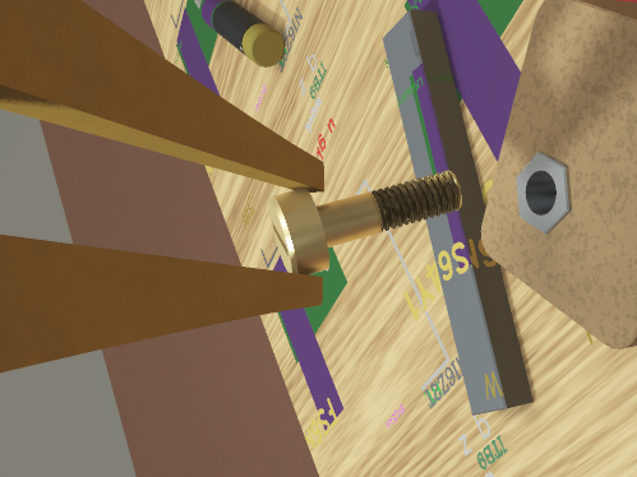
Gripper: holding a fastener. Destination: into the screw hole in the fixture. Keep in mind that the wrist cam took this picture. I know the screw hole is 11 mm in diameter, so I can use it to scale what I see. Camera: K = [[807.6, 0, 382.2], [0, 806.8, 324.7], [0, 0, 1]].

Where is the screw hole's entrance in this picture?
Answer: (540, 193)
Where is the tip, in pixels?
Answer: (453, 190)
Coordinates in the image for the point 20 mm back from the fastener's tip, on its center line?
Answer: (374, 212)
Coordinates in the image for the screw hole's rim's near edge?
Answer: (556, 192)
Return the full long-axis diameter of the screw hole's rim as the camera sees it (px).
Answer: 45 px
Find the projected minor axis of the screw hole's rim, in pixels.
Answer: 31 px
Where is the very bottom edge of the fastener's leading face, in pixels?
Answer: (458, 210)
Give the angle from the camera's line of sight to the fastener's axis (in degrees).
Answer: 70 degrees
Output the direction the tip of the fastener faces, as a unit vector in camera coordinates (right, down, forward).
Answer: [0.93, -0.29, 0.22]
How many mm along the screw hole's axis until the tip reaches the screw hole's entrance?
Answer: 25.1 mm
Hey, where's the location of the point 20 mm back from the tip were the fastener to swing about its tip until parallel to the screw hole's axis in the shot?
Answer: (381, 194)
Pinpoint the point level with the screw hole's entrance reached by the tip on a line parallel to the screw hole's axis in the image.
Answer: (533, 185)
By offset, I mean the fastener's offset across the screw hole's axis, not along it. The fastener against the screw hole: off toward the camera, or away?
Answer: away
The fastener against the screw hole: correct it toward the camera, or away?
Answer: toward the camera
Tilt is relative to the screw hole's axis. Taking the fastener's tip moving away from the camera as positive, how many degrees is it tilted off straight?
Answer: -16°
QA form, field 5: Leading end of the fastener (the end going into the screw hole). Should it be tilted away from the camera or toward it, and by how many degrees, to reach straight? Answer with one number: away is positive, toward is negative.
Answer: 16°
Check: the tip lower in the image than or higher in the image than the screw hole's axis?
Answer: higher
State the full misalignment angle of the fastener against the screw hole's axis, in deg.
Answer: 20 degrees
